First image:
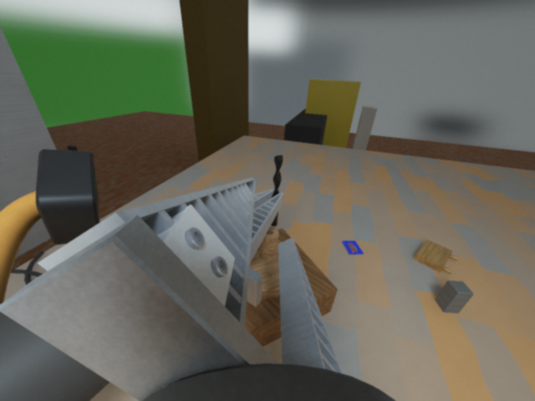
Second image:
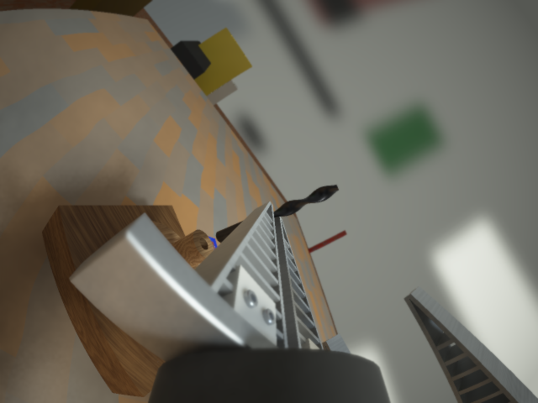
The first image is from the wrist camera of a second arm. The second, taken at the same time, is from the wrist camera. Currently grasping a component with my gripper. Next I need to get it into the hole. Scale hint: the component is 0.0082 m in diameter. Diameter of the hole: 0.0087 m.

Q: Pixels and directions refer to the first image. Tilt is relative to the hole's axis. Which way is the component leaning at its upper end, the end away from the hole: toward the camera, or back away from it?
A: Toward the camera
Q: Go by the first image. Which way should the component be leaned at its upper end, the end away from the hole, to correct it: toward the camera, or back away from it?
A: Back away from it
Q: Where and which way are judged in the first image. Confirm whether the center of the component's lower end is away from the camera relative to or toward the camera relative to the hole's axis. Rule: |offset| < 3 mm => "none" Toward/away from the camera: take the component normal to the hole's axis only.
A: none
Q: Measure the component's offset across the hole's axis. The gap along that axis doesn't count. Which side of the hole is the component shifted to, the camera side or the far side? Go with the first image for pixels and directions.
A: The far side, 1.8 mm.
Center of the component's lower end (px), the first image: (273, 224)
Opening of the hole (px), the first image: (269, 232)
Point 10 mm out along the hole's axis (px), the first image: (269, 225)
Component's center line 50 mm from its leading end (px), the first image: (276, 186)
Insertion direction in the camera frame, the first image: [-0.04, 0.86, 0.51]
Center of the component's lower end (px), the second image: (218, 237)
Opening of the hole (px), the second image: (204, 243)
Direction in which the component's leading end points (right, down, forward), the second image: [-0.88, 0.39, 0.26]
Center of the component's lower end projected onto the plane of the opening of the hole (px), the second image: (207, 243)
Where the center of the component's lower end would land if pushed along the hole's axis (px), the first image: (273, 231)
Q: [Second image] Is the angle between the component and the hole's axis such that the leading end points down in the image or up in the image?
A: Up
